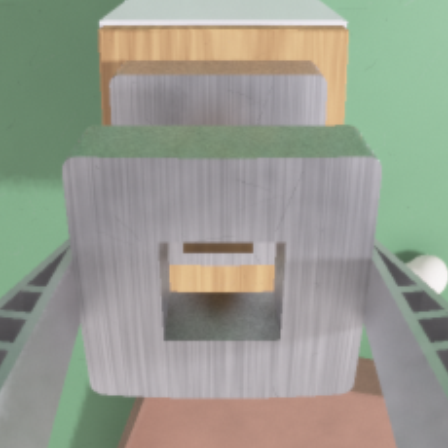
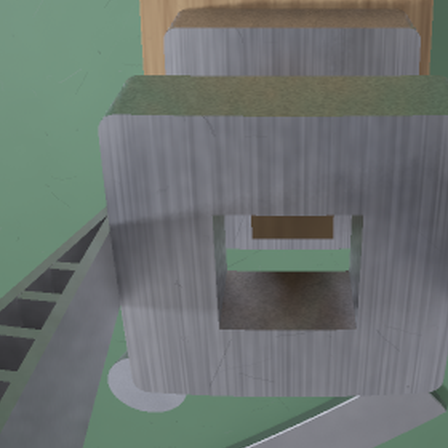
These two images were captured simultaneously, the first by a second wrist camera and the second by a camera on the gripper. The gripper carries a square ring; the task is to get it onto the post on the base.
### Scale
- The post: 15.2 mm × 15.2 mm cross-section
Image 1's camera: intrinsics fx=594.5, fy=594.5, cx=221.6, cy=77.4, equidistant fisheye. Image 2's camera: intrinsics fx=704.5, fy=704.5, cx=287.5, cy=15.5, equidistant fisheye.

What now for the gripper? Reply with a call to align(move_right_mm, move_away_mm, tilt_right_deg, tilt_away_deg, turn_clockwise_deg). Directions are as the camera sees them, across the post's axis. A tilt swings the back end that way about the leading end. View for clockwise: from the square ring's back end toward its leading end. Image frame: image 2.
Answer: align(0.8, 1.5, 0, 0, 0)
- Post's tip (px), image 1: [218, 223]
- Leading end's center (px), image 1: [221, 248]
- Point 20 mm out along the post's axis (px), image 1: [217, 274]
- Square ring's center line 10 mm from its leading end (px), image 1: [222, 275]
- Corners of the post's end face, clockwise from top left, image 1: [181, 191], [254, 191], [252, 253], [183, 253]
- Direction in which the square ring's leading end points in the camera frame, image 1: [0.00, -0.24, 0.97]
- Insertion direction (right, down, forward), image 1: [0.00, -0.25, 0.97]
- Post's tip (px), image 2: [292, 204]
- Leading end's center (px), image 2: [288, 220]
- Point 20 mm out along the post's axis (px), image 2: [293, 266]
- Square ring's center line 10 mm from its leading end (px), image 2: [288, 252]
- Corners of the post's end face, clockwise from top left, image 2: [250, 167], [335, 167], [333, 238], [251, 239]
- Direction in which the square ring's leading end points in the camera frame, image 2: [0.00, -0.25, 0.97]
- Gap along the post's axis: 8.1 mm
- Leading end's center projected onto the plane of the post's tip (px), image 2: [288, 197]
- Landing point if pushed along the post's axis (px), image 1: [221, 229]
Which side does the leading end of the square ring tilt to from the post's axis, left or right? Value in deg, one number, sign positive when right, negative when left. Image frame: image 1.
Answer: 0
